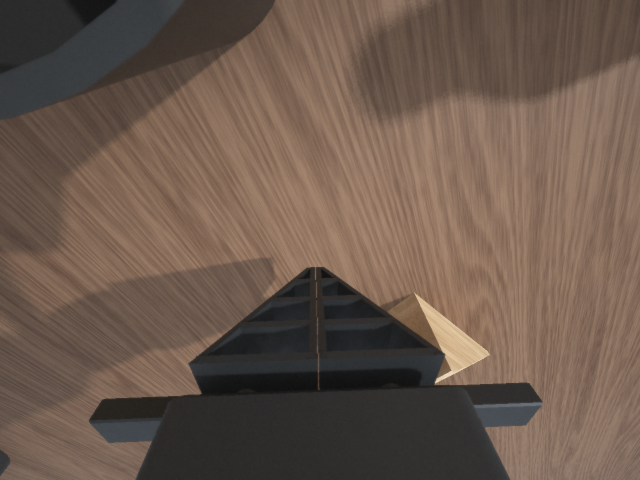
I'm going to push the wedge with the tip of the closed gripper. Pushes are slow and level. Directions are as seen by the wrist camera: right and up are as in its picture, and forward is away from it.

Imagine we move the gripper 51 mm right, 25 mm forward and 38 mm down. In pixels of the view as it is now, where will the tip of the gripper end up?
[411, 343]

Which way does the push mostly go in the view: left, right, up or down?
right

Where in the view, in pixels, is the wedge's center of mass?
[438, 348]

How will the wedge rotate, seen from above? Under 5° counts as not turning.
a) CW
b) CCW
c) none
c
